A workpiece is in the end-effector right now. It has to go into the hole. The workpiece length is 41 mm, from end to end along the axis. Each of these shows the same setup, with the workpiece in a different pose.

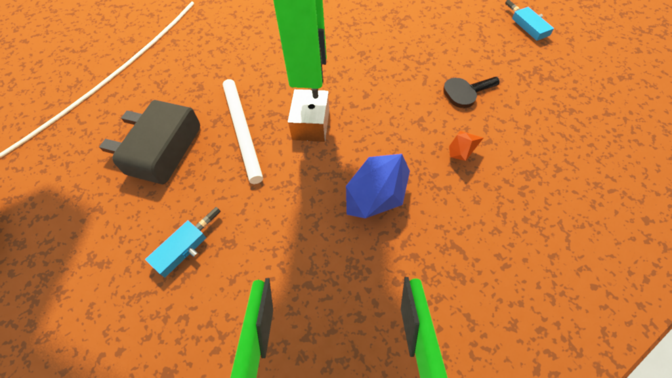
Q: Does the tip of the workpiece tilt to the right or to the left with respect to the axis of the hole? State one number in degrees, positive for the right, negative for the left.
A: 0

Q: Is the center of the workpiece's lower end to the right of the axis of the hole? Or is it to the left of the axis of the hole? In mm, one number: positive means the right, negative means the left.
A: +3.0

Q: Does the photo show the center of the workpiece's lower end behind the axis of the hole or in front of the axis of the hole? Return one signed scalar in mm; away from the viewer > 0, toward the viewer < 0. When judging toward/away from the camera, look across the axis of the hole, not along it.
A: +1.7
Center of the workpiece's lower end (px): [315, 96]
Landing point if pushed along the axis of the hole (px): [316, 103]
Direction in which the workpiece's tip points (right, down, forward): [0.04, 0.52, 0.85]

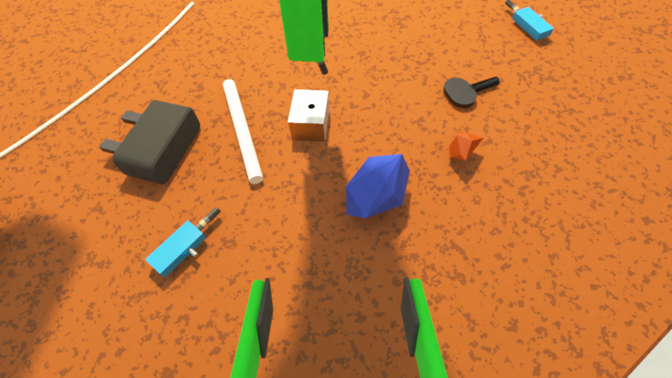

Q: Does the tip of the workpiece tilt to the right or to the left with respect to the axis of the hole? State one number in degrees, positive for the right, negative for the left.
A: +15

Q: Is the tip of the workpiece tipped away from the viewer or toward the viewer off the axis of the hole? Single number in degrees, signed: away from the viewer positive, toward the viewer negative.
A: -4

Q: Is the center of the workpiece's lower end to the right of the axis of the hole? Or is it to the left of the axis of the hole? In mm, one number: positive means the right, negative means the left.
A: +9.3

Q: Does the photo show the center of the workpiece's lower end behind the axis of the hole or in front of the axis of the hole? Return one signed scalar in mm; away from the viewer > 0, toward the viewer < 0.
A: +0.5
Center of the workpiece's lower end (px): [325, 72]
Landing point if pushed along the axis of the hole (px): [327, 104]
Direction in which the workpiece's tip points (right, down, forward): [0.30, 0.53, 0.80]

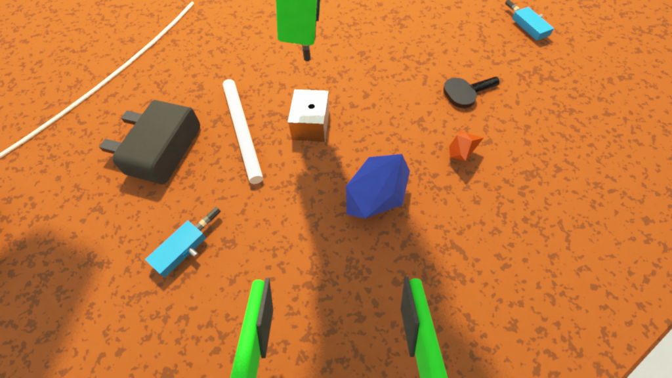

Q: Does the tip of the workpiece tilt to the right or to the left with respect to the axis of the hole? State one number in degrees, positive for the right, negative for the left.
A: 0

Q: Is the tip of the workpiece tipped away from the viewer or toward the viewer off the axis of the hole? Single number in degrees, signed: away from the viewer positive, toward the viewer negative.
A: -3

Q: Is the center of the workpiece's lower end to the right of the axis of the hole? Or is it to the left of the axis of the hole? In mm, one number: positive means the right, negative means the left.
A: +0.9

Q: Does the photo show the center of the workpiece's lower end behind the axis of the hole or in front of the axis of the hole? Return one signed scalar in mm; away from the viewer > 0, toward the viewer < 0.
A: +5.7
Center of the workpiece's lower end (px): [307, 59]
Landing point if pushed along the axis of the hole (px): [312, 98]
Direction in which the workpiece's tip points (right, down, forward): [0.04, 0.56, 0.83]

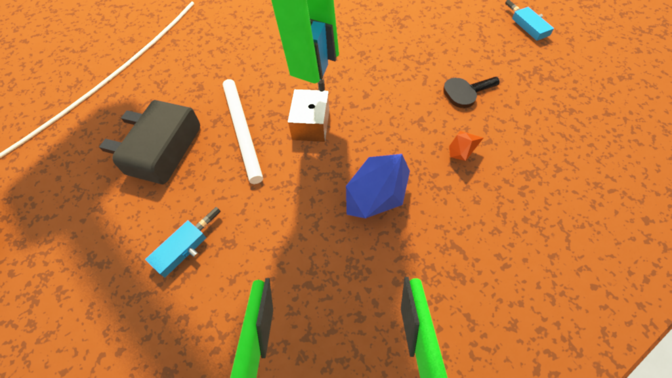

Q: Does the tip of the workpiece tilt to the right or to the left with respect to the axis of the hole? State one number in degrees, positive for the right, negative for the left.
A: +1

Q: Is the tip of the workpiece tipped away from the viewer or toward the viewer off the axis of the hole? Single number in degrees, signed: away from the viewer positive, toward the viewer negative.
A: +4

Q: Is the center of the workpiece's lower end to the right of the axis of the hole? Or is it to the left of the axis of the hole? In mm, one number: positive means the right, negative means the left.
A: +6.8

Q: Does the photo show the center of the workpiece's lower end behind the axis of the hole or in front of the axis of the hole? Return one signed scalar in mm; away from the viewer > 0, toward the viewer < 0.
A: +3.9
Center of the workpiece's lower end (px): [321, 89]
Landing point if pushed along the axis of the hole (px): [322, 100]
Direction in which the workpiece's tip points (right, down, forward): [0.05, 0.46, 0.88]

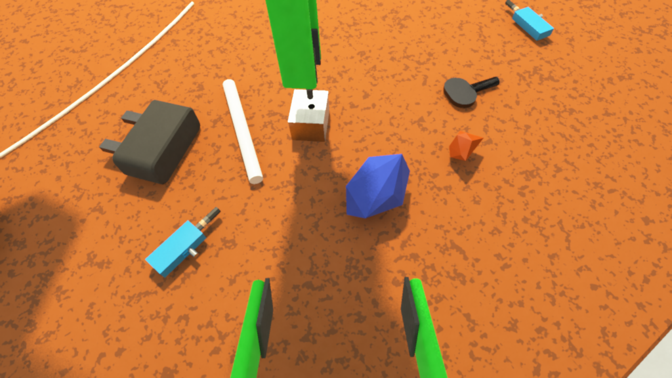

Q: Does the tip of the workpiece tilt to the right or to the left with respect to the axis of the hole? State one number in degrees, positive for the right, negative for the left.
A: 0

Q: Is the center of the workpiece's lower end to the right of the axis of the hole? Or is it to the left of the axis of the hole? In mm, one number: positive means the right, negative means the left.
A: 0.0

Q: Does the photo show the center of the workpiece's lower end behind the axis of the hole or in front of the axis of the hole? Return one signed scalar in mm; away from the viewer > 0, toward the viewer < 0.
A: 0.0
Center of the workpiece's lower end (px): [310, 97]
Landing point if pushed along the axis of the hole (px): [311, 106]
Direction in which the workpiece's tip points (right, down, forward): [0.04, 0.52, 0.85]

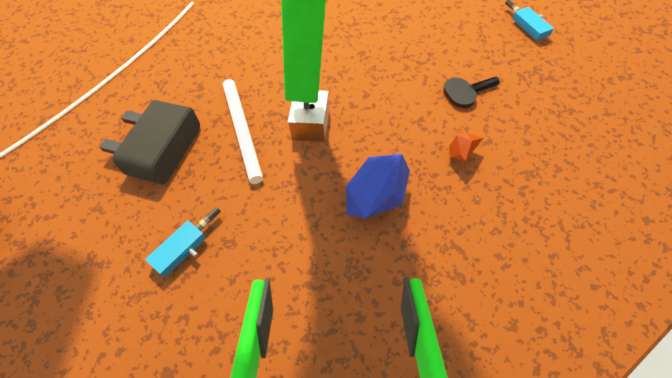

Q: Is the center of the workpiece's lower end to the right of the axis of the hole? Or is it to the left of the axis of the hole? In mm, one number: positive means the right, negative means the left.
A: -3.0

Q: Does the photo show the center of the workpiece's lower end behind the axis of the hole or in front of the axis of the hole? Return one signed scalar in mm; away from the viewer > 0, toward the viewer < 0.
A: -0.5
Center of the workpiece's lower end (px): [306, 107]
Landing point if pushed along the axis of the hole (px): [306, 107]
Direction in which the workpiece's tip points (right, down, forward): [-0.09, 0.47, 0.88]

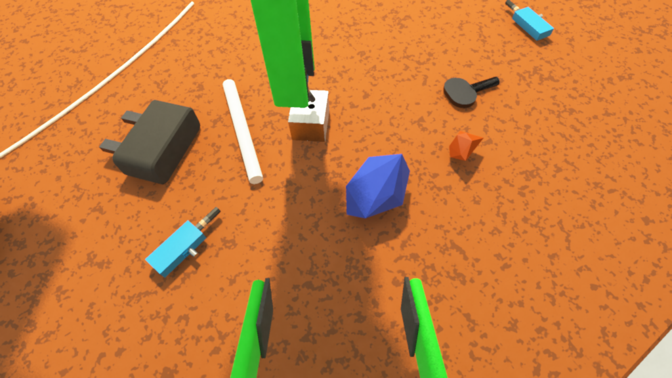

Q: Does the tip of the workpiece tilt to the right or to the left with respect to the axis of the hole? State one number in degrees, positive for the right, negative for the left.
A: +18

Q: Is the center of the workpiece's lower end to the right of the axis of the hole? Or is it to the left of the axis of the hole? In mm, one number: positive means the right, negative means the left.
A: +1.2

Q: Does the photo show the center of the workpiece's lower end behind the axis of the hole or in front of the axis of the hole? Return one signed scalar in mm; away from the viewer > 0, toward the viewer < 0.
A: -1.1
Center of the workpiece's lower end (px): [312, 99]
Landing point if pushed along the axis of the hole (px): [313, 107]
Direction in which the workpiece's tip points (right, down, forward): [0.31, 0.29, 0.91]

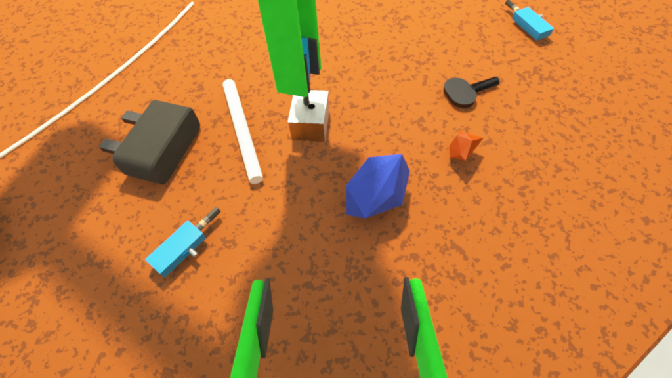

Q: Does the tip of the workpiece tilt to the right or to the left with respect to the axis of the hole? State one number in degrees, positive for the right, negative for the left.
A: -2

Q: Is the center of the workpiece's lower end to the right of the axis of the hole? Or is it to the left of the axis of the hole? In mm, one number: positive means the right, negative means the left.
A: -2.6

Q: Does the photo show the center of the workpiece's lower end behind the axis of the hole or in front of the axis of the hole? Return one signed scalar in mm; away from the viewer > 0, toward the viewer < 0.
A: +2.5
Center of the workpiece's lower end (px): [306, 103]
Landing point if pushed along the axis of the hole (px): [306, 103]
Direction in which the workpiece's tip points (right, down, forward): [0.00, 0.51, 0.86]
